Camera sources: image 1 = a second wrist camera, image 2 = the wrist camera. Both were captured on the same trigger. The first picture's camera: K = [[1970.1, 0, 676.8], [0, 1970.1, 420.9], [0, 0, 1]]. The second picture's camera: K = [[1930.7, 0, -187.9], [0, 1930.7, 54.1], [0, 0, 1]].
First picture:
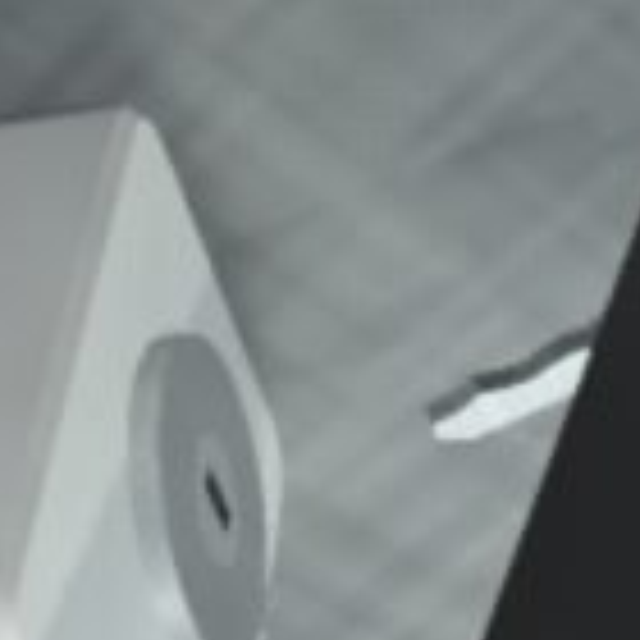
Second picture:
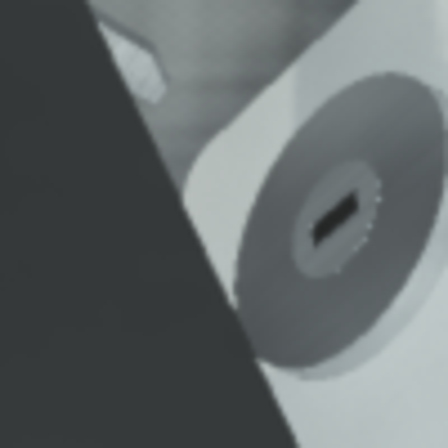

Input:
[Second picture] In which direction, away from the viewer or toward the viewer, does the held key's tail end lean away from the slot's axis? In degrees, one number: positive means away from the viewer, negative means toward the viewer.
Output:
18
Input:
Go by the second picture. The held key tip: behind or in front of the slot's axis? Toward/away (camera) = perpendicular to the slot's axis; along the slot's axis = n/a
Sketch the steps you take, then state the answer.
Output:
The second picture: tip at (162, 90), slot at (334, 218)
The first picture: tip at (431, 422), slot at (217, 500)
Let g be the gap along the axis, d the offset away from the second picture's camera, and s the offset downward in the second picture
s ≈ -3.6 mm
In the second picture it looks 19.4 mm out along the axis: 0.85 g + 0.52 d + 0.01 s = 19.4
In the first picture it looks -4.5 mm across the axis (down is positive): -0.99 d - 0.16 s = -4.5
Solving: g = 19.7 mm, d = 5.1 mm
=> behind
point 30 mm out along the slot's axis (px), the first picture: (541, 455)
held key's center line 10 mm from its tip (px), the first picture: (529, 377)
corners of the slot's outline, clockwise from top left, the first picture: (208, 463), (229, 513), (226, 536), (204, 486)
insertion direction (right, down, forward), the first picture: [-0.99, 0.14, 0.06]
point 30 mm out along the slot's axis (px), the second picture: (74, 90)
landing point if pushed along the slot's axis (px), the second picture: (326, 172)
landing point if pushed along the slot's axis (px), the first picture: (224, 450)
